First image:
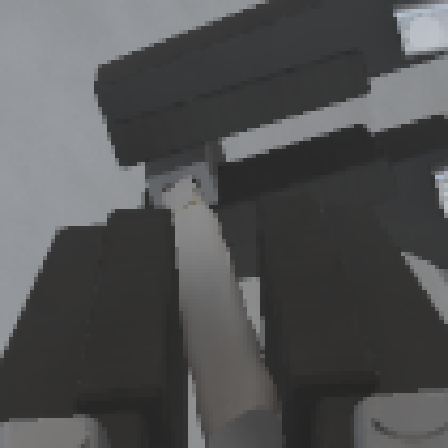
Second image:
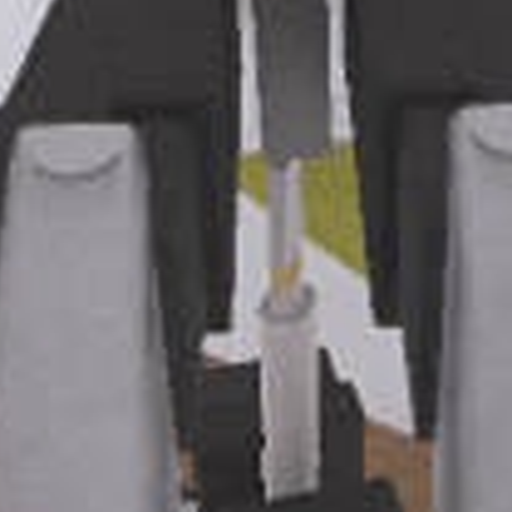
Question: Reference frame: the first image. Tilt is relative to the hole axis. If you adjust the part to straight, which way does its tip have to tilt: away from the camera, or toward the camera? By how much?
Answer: Toward the camera, 2 degrees
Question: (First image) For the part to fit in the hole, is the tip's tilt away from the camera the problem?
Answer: Yes
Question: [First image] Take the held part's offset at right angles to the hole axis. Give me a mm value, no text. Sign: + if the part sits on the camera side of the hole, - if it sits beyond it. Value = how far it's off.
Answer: 1
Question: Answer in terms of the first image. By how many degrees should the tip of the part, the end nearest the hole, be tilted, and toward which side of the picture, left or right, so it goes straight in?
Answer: 5° to the right
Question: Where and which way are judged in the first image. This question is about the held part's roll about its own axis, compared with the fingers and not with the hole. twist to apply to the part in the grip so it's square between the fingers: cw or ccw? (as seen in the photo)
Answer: cw
